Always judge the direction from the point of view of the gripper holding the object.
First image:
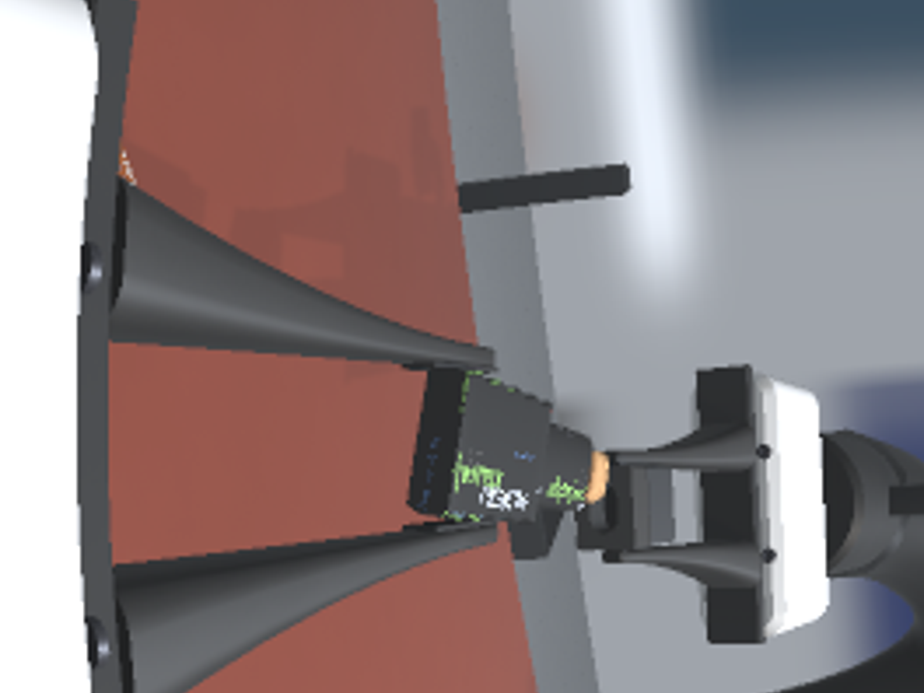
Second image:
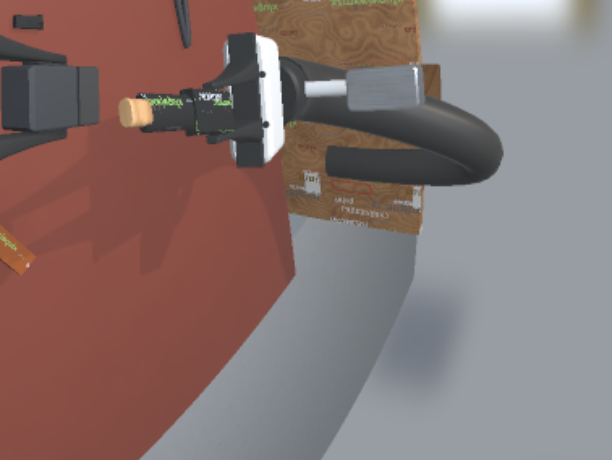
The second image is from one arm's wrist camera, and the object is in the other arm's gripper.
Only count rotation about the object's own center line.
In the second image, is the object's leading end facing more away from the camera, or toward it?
Toward
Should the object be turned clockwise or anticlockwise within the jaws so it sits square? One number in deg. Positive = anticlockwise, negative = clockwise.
+8
